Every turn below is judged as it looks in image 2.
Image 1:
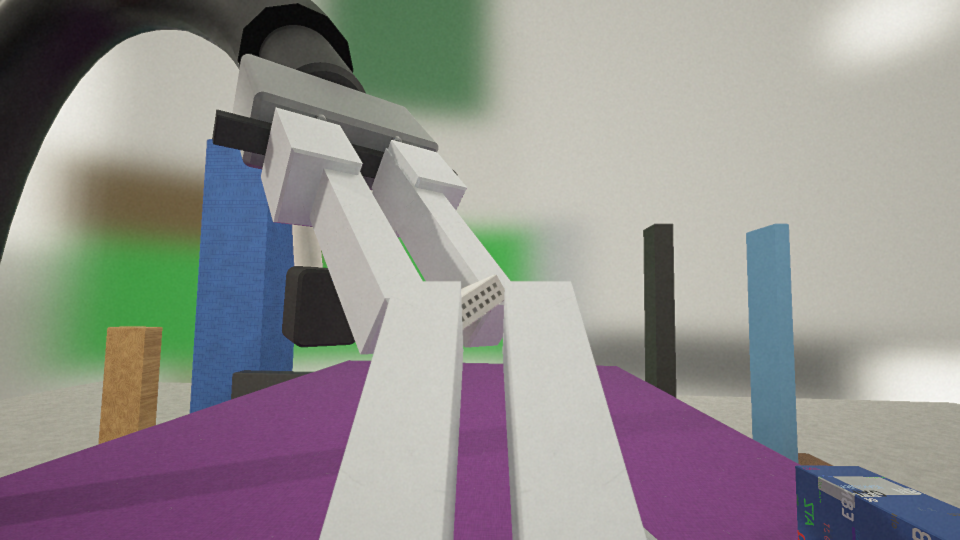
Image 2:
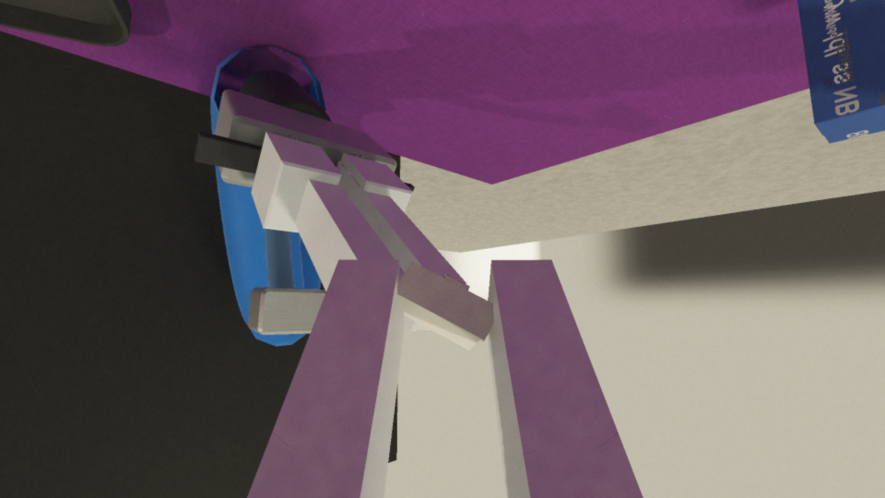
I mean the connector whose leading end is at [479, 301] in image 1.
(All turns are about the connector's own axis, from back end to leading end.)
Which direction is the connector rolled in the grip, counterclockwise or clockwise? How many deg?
Clockwise, 28 deg

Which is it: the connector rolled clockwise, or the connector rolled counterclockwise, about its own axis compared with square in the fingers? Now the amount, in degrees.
Clockwise, 28 deg
